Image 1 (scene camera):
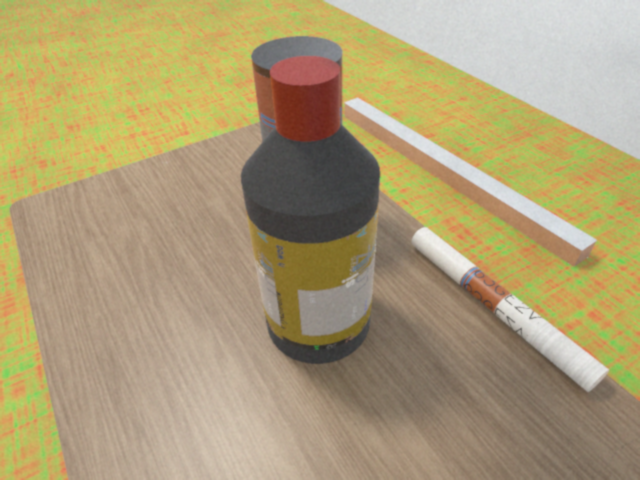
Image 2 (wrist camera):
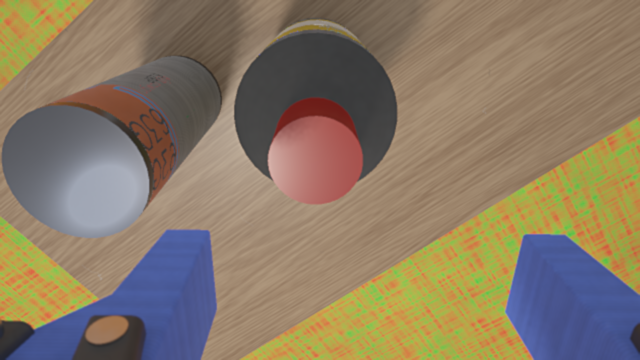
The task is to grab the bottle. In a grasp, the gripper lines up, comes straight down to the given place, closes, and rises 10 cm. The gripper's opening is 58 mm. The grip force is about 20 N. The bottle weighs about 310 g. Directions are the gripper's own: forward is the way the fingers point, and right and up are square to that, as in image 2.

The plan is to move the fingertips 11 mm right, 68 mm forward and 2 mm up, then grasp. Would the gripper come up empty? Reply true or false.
true
